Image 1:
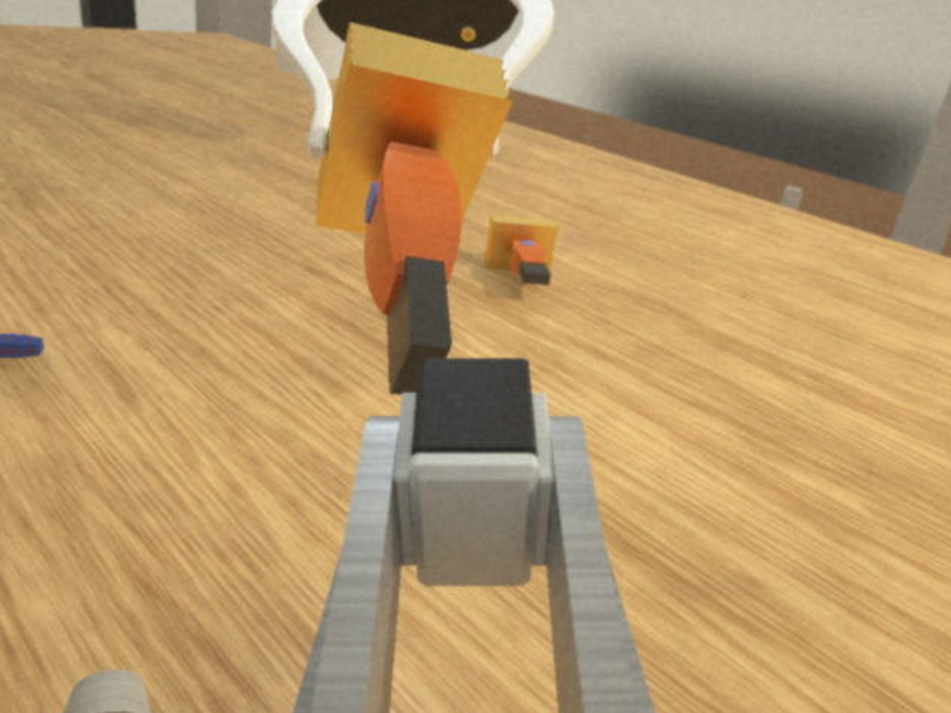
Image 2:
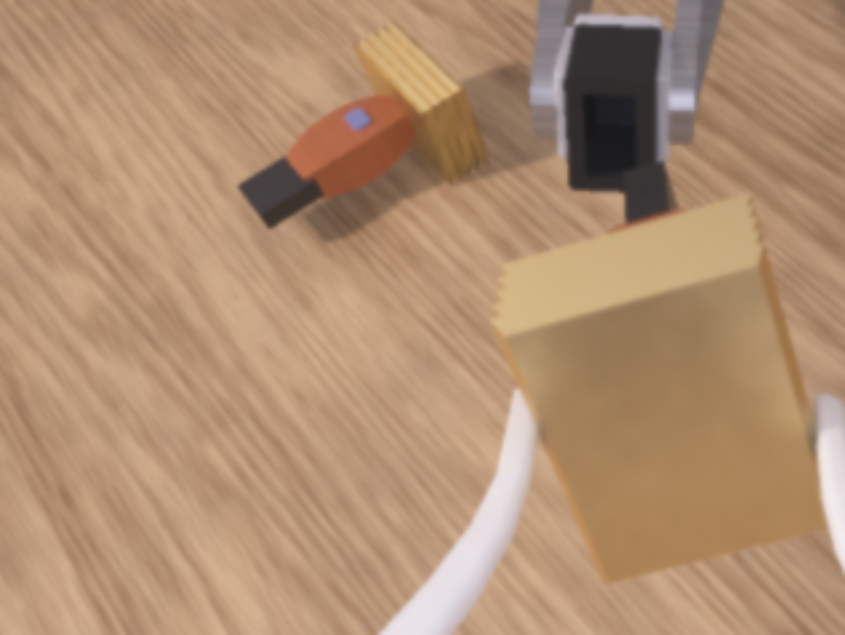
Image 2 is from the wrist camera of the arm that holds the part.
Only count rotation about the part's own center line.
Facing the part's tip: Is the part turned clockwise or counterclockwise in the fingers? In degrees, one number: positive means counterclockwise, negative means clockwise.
-18

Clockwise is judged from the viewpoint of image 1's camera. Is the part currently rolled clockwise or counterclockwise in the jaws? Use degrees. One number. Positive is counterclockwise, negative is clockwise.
-18

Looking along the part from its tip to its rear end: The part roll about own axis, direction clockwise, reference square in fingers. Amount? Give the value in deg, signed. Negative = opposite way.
+18

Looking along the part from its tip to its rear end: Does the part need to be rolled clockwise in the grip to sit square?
No

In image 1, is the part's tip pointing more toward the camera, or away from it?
Toward
